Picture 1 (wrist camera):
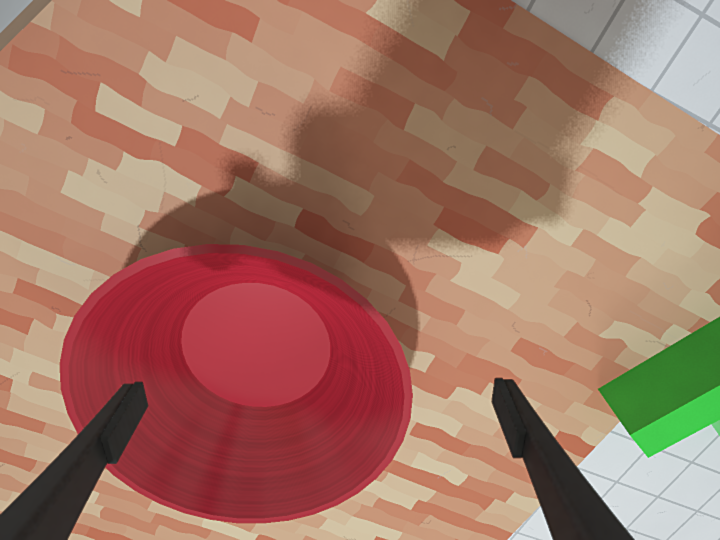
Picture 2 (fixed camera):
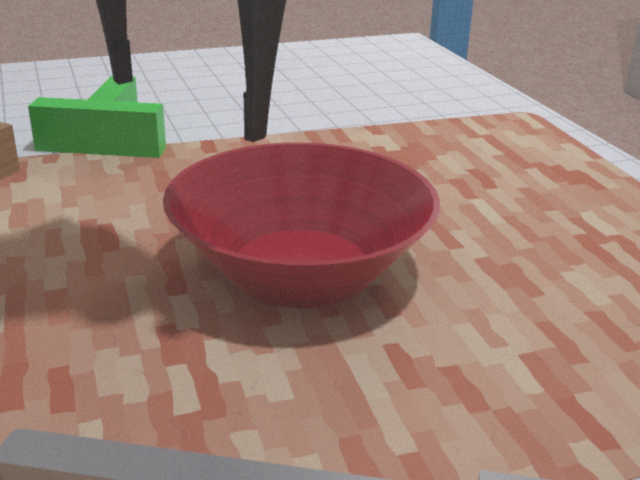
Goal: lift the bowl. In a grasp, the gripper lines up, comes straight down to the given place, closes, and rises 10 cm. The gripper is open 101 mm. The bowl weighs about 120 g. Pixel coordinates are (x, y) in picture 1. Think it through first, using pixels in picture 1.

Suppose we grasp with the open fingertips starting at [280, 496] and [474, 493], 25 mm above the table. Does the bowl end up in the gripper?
Way in: a finger hits the bowl at [263, 523].
Answer: No.
